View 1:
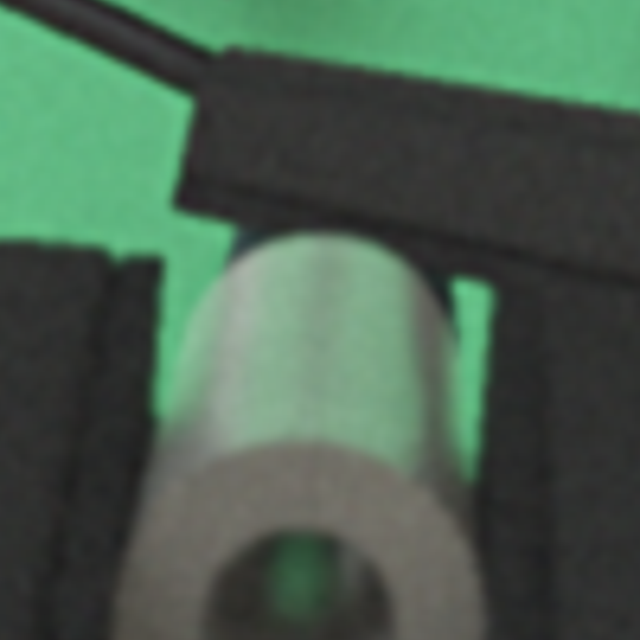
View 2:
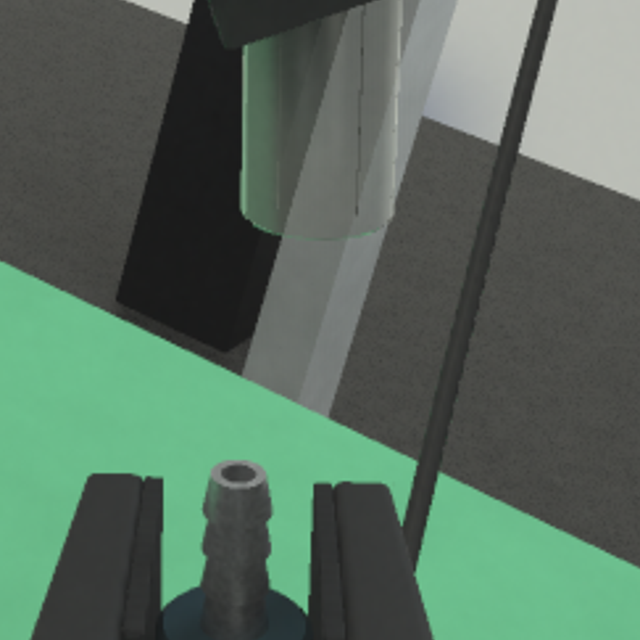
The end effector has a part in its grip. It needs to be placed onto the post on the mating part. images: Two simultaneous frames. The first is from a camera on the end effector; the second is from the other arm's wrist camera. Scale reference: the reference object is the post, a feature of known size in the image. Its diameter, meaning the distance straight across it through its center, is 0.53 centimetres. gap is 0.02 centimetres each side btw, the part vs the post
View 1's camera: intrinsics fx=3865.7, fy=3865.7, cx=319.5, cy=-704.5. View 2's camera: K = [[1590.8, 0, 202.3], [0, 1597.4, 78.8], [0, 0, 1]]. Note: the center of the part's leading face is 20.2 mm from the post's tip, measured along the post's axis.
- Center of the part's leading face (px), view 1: (319, 377)
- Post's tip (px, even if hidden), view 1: (326, 413)
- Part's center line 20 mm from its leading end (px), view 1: (309, 499)
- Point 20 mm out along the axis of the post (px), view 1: (316, 514)
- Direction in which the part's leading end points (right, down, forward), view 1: [0.02, 0.08, 1.00]
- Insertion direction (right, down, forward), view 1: [0.02, 0.10, 1.00]
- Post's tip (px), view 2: (238, 473)
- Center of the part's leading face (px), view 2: (317, 213)
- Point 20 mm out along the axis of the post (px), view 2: (245, 219)
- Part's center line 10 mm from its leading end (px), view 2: (320, 77)
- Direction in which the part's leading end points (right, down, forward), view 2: [0.00, 0.96, 0.28]
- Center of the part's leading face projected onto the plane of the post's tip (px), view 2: (306, 469)
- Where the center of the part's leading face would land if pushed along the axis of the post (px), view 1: (329, 291)

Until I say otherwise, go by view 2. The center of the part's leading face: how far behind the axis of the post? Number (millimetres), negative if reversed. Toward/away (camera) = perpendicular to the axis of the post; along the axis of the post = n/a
+1.1

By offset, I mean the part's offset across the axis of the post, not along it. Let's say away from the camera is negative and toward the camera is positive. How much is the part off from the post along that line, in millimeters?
-1.1 mm

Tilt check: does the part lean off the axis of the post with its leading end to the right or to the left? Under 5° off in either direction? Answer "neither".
neither

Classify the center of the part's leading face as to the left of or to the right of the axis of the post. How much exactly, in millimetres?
5.0 mm right

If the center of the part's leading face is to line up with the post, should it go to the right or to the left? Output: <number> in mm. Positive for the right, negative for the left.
-5.0

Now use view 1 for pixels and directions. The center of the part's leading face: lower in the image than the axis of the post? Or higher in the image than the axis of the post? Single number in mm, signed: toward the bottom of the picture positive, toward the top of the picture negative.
-5.1

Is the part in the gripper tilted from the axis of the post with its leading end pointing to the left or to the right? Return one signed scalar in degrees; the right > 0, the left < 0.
-0.2
